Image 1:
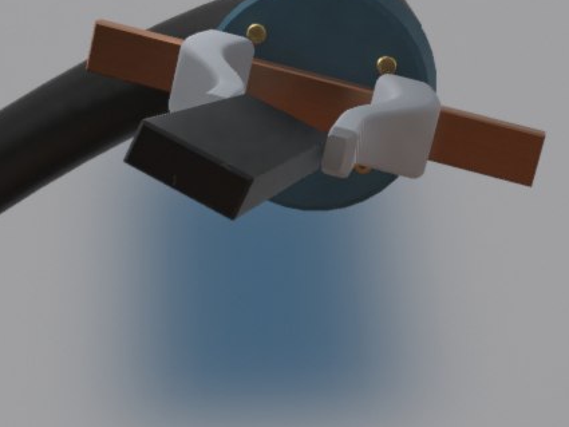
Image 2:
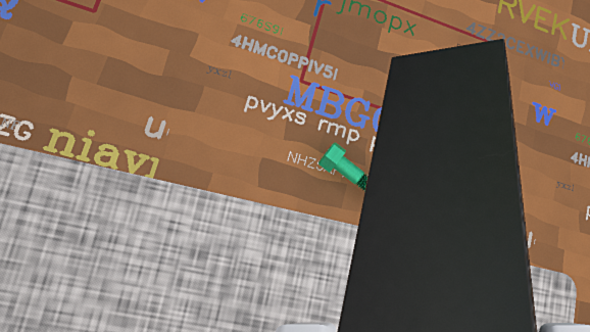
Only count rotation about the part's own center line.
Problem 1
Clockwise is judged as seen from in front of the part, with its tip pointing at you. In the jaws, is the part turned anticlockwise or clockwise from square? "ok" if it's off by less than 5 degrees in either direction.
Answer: clockwise
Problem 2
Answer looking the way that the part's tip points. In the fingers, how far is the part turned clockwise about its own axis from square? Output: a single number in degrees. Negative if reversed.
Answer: -12.1
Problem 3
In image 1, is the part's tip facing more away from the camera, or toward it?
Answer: toward
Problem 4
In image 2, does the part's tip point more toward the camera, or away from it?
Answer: away
